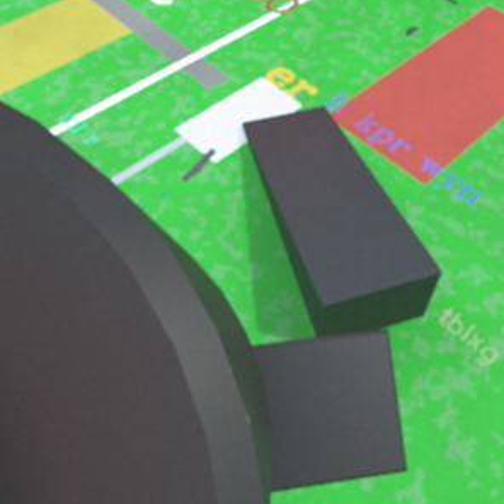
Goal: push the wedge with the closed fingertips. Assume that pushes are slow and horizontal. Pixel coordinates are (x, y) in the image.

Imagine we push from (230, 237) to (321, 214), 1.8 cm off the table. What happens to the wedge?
It slides along with almost no turn.
